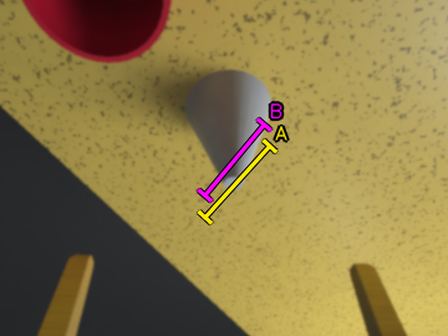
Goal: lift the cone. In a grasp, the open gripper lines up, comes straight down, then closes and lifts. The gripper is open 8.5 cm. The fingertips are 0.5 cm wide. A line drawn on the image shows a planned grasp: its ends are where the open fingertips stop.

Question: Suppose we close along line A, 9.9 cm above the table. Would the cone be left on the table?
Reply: Yes
